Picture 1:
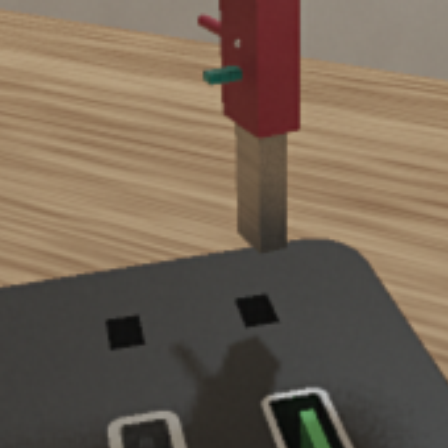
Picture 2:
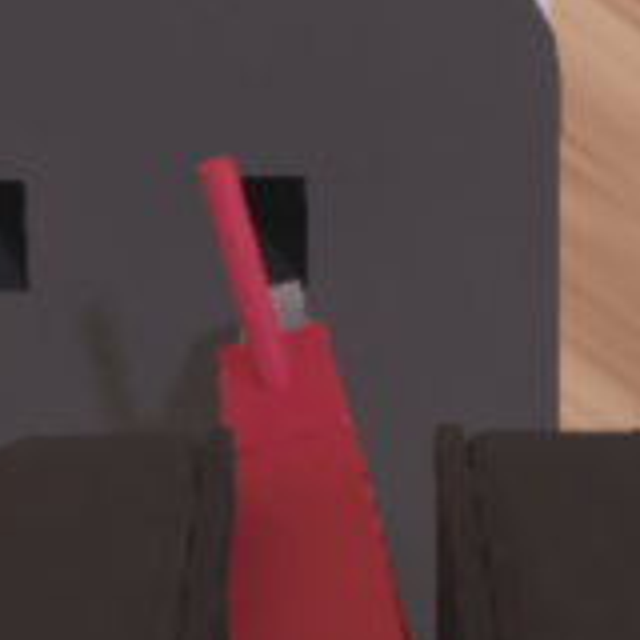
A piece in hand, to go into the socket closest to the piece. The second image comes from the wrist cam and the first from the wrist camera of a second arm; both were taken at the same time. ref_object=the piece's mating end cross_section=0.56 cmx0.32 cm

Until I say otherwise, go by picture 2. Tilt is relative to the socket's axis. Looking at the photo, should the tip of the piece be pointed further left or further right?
It should be pointed further right.
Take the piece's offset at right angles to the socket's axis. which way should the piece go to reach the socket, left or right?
left
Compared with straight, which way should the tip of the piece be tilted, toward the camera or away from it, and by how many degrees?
Toward the camera, 2°
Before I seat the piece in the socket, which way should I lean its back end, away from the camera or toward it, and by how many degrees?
Away from the camera, by 2 degrees.
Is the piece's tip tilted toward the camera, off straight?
No.
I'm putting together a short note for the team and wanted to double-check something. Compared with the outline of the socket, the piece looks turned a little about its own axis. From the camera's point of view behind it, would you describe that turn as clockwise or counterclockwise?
Counterclockwise
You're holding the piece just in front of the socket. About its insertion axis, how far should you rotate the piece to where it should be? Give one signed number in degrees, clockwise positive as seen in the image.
+14°
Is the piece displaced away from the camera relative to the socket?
Yes
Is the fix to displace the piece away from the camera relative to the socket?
No
